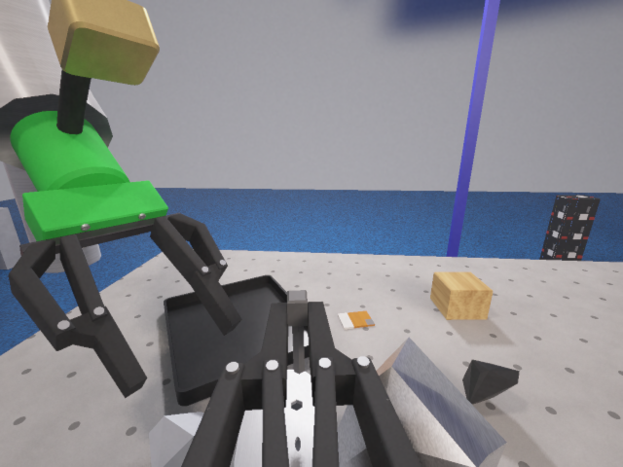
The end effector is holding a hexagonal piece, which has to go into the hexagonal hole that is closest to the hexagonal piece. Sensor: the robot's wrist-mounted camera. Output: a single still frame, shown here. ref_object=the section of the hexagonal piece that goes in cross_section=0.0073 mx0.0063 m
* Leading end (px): (299, 369)
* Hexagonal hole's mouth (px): (296, 404)
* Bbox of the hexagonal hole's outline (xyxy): [291, 399, 302, 410]
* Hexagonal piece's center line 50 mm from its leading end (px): (297, 300)
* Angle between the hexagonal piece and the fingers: 88 degrees
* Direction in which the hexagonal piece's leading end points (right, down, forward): [0.00, 0.90, 0.43]
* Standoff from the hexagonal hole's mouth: 26.2 mm
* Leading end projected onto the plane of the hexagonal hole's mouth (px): (299, 403)
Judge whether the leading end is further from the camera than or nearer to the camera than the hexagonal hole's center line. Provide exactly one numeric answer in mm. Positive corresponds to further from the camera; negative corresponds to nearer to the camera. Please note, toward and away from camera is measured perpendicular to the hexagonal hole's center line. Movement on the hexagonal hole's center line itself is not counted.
0.7
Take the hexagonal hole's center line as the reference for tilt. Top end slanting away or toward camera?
toward
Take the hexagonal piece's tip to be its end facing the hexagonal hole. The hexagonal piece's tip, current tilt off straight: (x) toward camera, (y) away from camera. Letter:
y
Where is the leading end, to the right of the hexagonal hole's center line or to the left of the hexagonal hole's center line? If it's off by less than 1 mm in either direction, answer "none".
Right
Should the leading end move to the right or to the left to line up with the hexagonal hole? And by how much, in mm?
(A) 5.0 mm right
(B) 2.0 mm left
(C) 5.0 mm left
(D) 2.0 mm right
B
